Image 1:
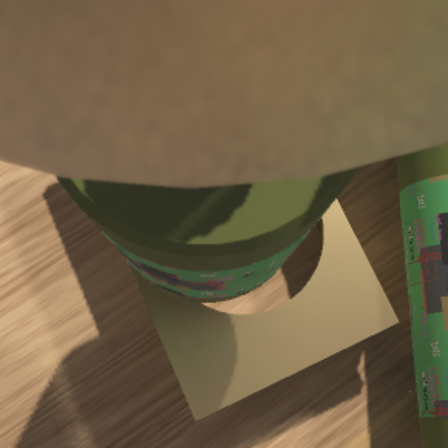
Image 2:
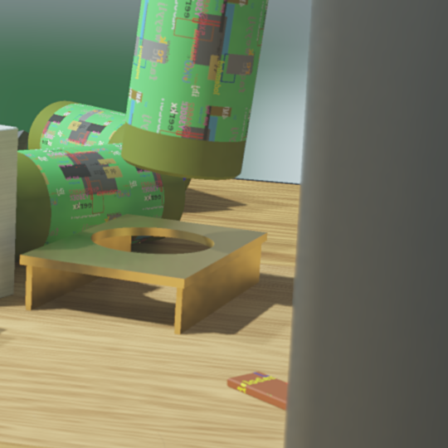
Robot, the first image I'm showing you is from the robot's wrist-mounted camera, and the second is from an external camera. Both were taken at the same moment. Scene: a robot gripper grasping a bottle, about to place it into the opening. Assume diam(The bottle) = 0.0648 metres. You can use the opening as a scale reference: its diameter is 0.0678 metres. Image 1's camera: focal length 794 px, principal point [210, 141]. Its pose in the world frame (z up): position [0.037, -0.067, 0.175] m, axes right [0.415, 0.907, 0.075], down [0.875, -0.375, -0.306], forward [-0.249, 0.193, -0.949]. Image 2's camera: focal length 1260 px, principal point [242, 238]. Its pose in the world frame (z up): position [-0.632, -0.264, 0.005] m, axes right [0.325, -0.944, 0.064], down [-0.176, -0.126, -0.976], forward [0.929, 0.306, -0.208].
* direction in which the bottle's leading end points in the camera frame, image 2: [-0.15, 0.96, 0.22]
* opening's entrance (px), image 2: [152, 240]
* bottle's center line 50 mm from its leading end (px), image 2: [194, 73]
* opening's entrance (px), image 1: [241, 229]
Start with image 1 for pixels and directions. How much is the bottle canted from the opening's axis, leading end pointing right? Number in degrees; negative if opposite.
4.3
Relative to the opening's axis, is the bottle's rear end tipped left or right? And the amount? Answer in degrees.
left, 4.3 degrees
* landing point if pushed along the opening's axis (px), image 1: [199, 233]
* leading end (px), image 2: [180, 167]
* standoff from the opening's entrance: 43.1 mm
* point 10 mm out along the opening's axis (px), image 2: [153, 222]
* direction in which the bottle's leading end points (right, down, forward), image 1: [0.00, 0.26, 0.97]
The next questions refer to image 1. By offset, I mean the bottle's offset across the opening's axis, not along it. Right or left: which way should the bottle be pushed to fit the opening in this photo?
It should be pushed to the right.
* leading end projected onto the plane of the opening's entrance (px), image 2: [176, 245]
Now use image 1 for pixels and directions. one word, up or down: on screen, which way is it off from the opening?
down
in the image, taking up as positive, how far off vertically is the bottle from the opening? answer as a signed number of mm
-1.8 mm
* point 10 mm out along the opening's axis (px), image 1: [244, 224]
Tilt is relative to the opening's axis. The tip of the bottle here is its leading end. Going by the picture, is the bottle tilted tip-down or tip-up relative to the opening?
tip-up
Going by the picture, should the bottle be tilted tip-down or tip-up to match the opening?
tip-down
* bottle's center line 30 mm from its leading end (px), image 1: [207, 193]
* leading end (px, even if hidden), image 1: [207, 209]
